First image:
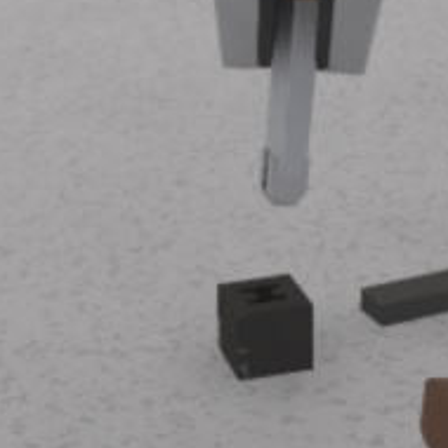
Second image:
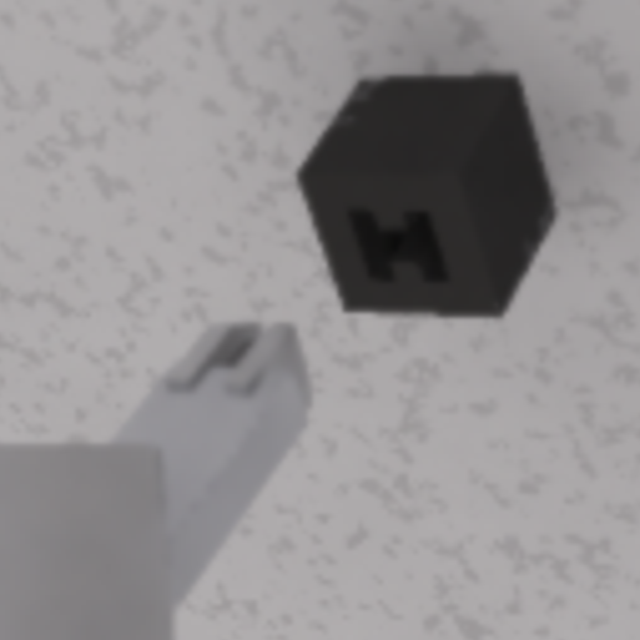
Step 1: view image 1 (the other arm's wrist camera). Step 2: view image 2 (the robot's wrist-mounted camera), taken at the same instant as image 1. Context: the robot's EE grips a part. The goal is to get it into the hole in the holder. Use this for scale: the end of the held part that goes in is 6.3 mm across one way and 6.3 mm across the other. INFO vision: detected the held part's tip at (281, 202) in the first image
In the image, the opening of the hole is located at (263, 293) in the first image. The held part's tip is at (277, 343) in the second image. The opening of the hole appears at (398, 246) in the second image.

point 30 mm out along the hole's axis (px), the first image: (260, 126)
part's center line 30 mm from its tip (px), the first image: (296, 23)
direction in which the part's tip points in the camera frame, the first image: [0.02, 0.88, 0.47]
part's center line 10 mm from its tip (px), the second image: (210, 431)
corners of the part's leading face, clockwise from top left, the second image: (246, 320), (294, 322), (308, 367), (260, 365)
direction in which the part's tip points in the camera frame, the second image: [0.47, -0.56, 0.68]
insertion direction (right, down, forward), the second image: [0.44, -0.64, 0.63]
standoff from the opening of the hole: 16 mm
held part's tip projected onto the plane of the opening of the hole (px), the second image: (364, 205)
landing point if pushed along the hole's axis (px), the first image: (282, 286)
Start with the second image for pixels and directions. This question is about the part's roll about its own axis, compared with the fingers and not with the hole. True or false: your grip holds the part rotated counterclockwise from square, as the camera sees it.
True
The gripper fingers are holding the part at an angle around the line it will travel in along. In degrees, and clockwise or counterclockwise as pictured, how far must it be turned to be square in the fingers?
22 degrees, clockwise
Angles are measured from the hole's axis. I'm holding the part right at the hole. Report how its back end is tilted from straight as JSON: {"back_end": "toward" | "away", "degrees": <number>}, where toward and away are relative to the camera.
{"back_end": "toward", "degrees": 4}
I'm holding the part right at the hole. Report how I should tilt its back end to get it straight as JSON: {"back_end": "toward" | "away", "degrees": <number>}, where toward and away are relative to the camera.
{"back_end": "away", "degrees": 4}
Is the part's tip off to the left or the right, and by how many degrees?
The right, 3°
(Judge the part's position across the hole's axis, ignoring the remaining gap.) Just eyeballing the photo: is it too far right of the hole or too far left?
It's too far left.
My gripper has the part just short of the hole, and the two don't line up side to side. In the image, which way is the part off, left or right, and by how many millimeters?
Left, 4 mm
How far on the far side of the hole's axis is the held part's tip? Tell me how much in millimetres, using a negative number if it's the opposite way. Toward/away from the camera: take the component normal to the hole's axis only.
-2
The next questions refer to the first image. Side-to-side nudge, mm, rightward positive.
-3 mm
